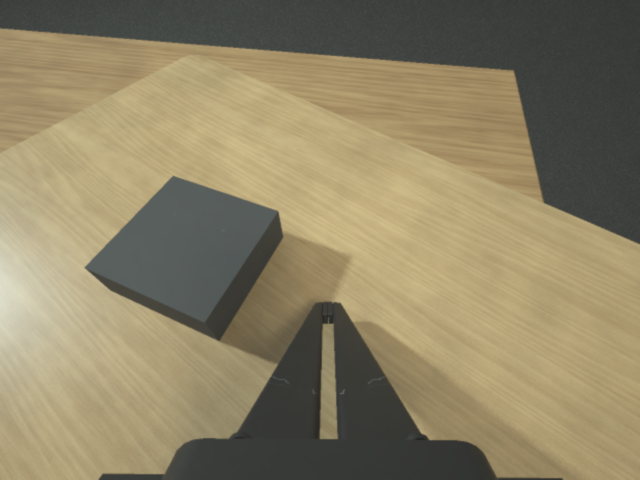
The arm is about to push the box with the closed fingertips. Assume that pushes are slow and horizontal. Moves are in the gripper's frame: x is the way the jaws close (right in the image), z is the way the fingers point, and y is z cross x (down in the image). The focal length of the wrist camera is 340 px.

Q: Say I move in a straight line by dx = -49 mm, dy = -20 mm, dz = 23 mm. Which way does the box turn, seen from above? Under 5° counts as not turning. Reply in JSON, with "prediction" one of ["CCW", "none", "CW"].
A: {"prediction": "CCW"}

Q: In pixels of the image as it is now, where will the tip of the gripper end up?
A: (240, 256)

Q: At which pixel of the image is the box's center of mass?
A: (194, 250)

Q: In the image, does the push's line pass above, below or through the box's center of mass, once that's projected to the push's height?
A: Above it

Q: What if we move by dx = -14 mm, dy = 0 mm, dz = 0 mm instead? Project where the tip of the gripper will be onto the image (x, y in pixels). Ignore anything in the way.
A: (300, 306)

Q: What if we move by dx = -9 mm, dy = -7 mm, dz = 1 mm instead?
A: (309, 292)
